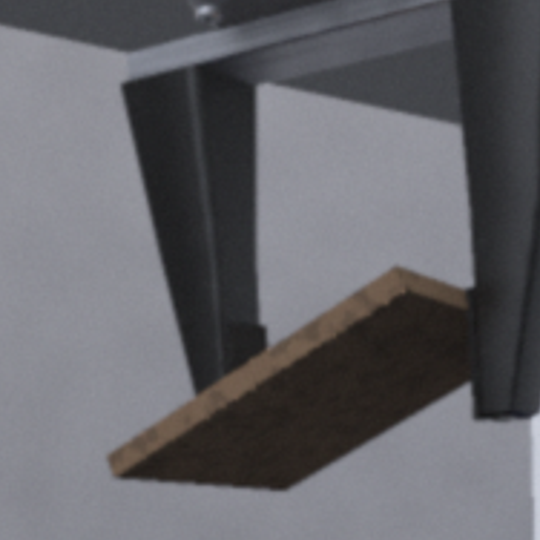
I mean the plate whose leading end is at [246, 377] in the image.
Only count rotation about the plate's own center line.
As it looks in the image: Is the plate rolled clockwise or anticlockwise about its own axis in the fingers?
Anticlockwise
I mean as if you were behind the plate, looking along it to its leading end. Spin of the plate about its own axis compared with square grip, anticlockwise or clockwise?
Clockwise
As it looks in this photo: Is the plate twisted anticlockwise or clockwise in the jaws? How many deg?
24° anticlockwise
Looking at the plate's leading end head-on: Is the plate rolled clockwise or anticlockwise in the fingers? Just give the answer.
Anticlockwise
